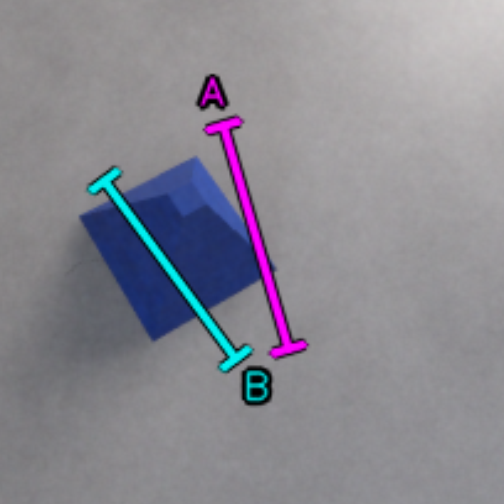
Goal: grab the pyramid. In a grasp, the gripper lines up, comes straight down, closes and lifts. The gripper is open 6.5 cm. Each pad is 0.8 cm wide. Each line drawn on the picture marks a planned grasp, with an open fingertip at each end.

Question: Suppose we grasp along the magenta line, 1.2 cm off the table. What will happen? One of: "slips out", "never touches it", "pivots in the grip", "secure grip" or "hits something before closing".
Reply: slips out
